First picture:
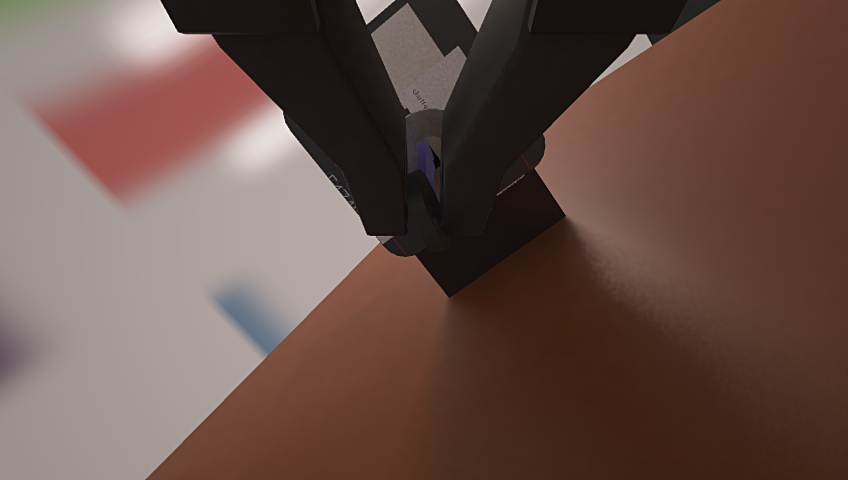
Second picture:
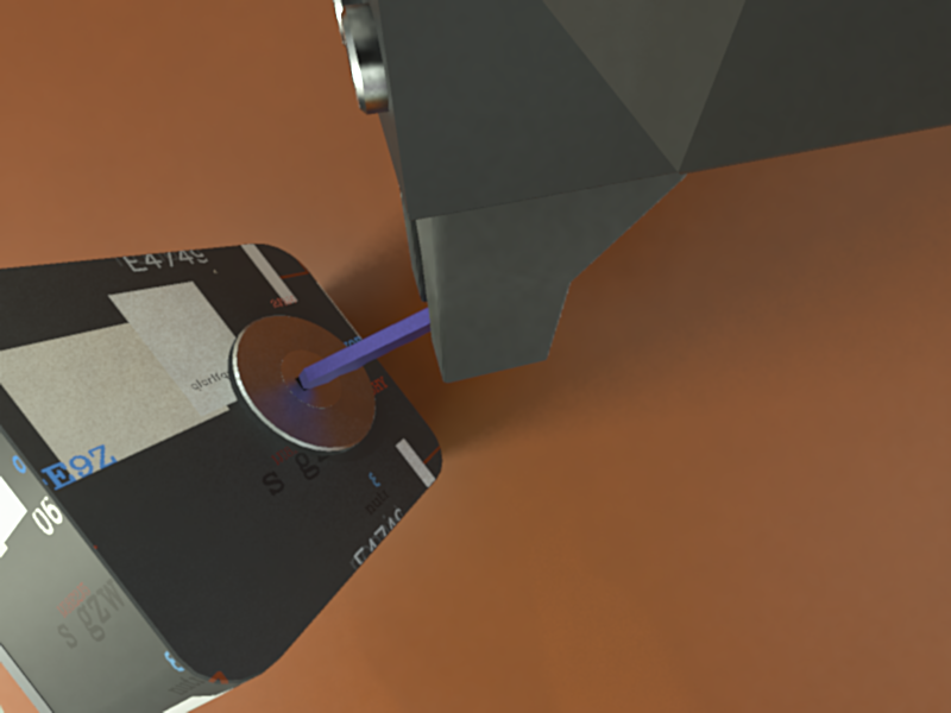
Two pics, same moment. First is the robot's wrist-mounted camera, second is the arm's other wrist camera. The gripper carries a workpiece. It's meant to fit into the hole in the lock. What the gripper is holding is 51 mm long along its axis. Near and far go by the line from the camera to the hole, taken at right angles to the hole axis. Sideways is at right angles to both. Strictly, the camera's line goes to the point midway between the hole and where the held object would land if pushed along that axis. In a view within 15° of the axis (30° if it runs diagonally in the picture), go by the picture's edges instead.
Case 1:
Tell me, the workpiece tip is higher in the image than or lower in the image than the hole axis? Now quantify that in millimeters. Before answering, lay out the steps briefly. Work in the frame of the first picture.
Tip at (426, 149), hole at (432, 157)
Gap along the axis ≈ 0.7 mm
Pushed straight in, it lands at (426, 149)
Its miss has a component of 7.4 px up in the image
Scale that way ≈ 3.05 px/mm
Offset = 7.4 / 3.05 = 2.4 mm
Answer: higher, 2.4 mm
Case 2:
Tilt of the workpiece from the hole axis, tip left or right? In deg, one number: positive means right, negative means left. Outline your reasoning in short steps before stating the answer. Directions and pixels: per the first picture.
Tip at (426, 149)
50 mm back along its center line: (428, 229)
If it were straight, that would be at (431, 147)
The difference has a component of 2.6 px left
At about 4.77 px/mm, that's 2.6 / 4.77 = 0.5 mm
Its back end leans asin(0.5 / 50) = 1° that way, so its tip points right
Answer: 1
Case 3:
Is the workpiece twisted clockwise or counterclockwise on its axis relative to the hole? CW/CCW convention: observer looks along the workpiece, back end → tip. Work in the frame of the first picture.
clockwise
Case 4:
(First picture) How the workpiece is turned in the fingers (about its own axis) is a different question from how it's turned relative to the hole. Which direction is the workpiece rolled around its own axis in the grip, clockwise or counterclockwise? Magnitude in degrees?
counterclockwise, 24 degrees
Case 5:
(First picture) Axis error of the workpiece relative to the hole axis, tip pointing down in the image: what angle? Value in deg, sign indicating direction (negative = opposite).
-20
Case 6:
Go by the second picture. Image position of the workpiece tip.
(304, 382)
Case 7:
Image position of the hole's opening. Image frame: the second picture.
(312, 378)
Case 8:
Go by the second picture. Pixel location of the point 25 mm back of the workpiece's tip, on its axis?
(416, 327)
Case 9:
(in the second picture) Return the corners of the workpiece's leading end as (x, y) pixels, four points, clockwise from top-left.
(298, 375), (305, 376), (310, 388), (303, 388)
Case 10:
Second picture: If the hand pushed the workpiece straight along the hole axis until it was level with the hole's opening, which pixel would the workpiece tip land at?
(302, 384)
